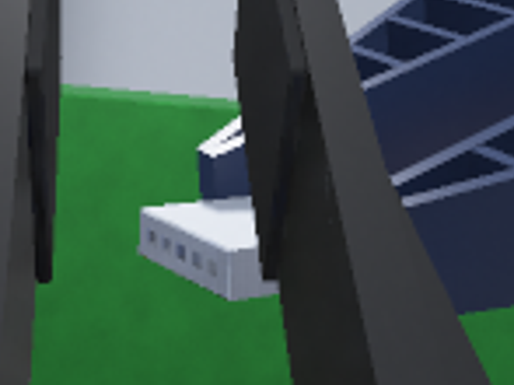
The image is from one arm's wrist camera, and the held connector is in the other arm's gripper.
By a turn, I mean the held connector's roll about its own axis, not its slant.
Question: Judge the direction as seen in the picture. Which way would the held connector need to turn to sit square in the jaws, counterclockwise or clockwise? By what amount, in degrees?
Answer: Clockwise, 6 deg
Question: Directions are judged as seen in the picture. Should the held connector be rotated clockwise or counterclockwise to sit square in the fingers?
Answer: Clockwise
